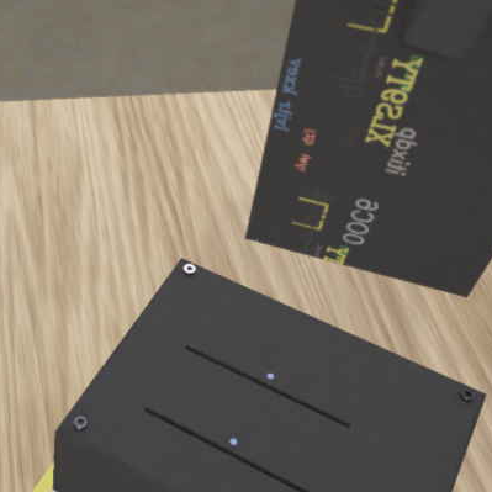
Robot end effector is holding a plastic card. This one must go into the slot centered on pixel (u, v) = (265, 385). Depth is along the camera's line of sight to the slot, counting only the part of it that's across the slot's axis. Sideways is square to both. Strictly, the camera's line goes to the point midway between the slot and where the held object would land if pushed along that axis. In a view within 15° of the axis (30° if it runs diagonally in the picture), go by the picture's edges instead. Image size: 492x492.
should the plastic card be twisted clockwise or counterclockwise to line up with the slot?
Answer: clockwise
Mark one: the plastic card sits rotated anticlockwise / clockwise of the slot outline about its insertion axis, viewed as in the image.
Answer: anticlockwise
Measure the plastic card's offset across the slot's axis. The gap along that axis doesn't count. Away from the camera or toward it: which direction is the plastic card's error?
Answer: Toward the camera.
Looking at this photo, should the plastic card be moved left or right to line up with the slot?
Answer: It should be moved left.
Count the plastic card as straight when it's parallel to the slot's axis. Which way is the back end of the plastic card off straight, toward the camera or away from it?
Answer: Toward the camera, by 8°.
